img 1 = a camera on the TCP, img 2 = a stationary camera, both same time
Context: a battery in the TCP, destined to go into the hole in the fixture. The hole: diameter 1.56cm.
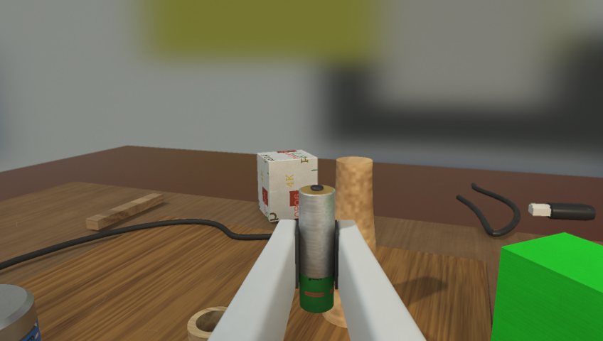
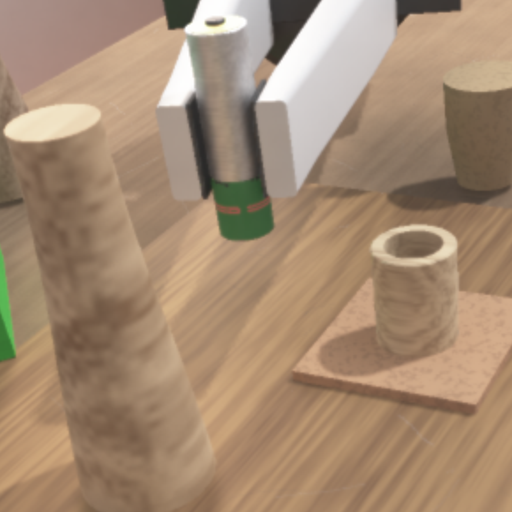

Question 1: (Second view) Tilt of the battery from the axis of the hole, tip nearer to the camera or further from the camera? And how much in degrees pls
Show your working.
If it were straight, the battery would be seen about 65° from end-on
It's seen about 66° from end-on
Its top leans 66 - 65 = 1° further from the camera, so its tip points nearer to the camera
Answer: 1° nearer
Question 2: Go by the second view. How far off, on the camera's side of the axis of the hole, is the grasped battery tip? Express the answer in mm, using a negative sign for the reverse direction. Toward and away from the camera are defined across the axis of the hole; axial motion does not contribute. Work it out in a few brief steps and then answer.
The second view: tip at (247,230), hole at (413,244)
The first view: tip at (316,303), hole at (214,320)
Let g be the gap along the axis, d the offset away from the second view's camera, and s the offset to the right in the second view
s ≈ -42.3 mm
In the second view it looks 6.6 mm out along the axis: 0.89 g + 0.45 d + 0.04 s = 6.6
In the first view it looks 0.9 mm out along the axis: 0.84 g - 0.53 d + 0.05 s = 0.9
Solving: g = 6.8 mm, d = 5.0 mm
Answer: -5.0
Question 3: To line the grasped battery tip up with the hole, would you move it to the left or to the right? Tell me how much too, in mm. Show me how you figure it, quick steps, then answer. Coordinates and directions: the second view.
Tip at (247,230), hole at (413,244)
Gap along the axis ≈ 6.6 mm
Pushed straight in, it lands at (250,253)
Its miss has a component of 162.4 px to the left
Scale that way ≈ 3.84 px/mm
Offset = 162.4 / 3.84 = 42.3 mm
Answer: 42.3 mm right
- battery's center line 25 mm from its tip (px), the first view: (316,248)
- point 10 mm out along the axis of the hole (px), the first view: (213,299)
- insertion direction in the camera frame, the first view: [0.01, 0.97, 0.23]
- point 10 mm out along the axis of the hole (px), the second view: (411,207)
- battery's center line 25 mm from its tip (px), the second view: (232,133)
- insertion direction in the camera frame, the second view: [0.10, 0.75, 0.66]
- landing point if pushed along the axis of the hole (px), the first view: (316,318)
